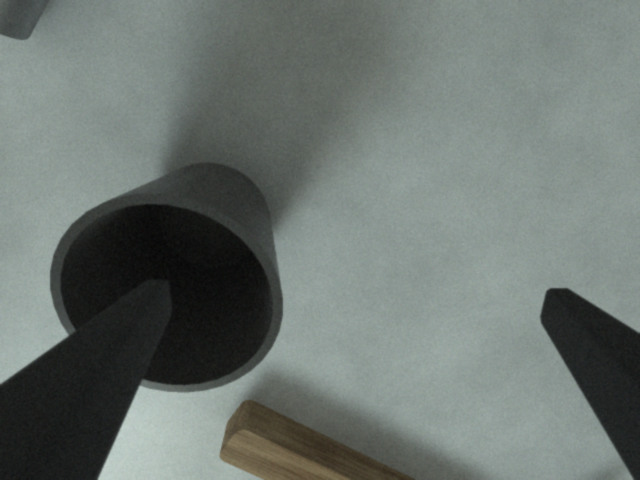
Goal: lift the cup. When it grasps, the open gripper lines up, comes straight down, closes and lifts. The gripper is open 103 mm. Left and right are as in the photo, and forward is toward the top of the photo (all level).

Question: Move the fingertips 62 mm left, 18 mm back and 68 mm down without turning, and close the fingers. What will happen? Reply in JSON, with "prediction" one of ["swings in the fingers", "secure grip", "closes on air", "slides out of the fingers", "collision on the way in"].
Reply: {"prediction": "secure grip"}

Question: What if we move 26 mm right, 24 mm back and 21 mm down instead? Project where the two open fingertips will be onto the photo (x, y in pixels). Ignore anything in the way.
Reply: (273, 324) and (582, 330)

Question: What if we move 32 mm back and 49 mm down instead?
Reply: (215, 301) and (479, 306)

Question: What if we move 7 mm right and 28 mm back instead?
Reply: (205, 376) and (549, 383)
